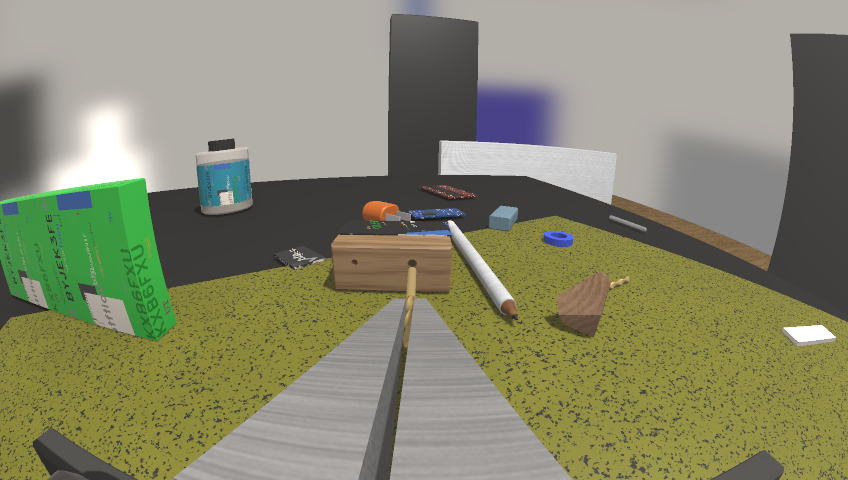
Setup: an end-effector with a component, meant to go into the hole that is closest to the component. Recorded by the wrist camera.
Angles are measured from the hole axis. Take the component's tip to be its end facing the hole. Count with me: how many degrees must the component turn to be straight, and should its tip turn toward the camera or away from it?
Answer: 7 degrees, away from the camera.
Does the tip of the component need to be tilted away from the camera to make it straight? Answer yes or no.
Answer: yes
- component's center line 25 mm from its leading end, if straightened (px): x=410, y=294
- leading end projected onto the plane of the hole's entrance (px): x=412, y=263
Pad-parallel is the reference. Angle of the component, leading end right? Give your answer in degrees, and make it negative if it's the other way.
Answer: 0
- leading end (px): x=412, y=270
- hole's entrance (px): x=412, y=263
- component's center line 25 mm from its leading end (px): x=410, y=300
